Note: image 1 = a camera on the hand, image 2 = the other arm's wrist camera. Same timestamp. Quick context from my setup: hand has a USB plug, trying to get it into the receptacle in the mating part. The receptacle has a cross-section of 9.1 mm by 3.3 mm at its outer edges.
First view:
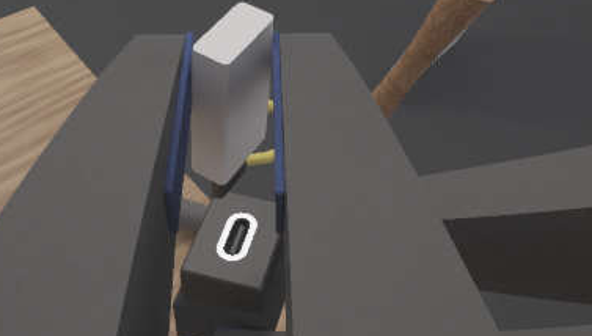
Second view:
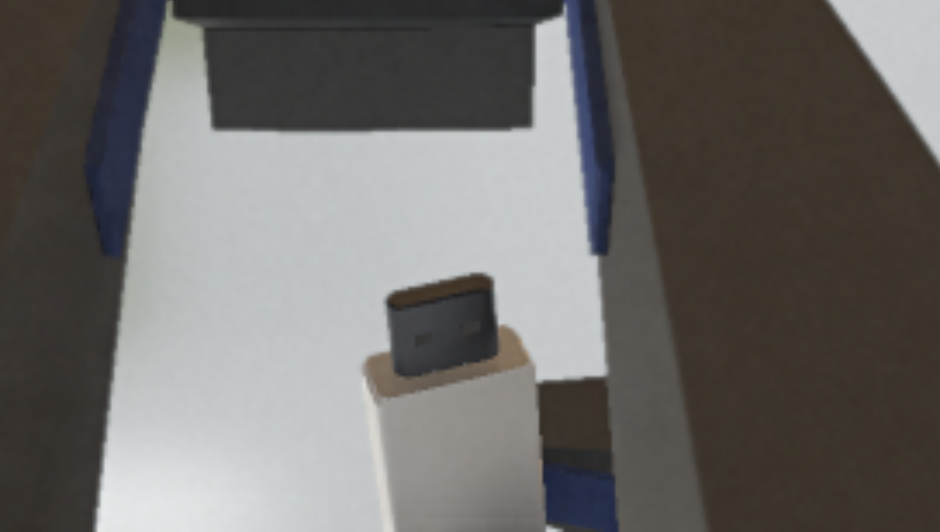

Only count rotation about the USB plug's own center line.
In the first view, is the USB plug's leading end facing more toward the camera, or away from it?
away
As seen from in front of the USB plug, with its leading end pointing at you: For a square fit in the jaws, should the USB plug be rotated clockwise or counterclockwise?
clockwise
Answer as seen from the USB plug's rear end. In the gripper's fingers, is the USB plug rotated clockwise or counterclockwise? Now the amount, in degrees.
clockwise, 31°
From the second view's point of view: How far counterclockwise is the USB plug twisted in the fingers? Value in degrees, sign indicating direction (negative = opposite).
31
